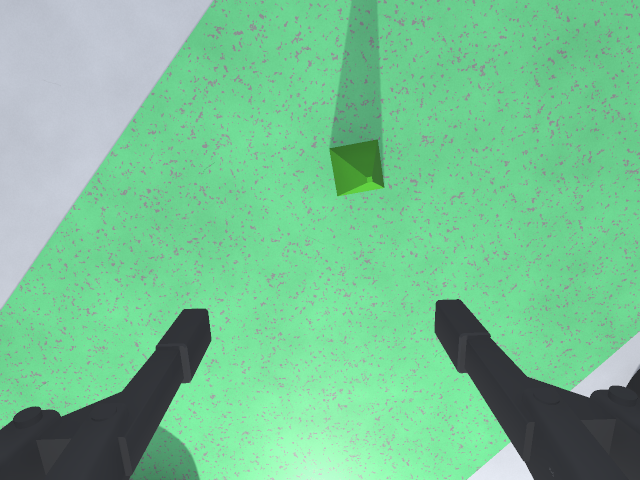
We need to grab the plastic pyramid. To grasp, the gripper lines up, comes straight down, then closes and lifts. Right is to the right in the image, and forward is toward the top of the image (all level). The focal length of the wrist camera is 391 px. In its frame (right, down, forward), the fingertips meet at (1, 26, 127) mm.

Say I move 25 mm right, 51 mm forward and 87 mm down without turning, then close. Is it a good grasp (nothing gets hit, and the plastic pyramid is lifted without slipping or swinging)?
No

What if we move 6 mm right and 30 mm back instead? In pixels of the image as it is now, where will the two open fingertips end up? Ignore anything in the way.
(234, 402) and (445, 395)

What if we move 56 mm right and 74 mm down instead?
(357, 254) and (501, 249)

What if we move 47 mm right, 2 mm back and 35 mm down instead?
(345, 288) and (522, 281)

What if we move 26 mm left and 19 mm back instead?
(137, 375) and (354, 368)

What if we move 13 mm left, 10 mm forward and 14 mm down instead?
(182, 279) and (388, 271)

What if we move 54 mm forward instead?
(196, 154) and (449, 145)

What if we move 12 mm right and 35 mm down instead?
(261, 284) and (439, 278)

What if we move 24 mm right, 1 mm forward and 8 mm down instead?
(284, 309) and (495, 301)
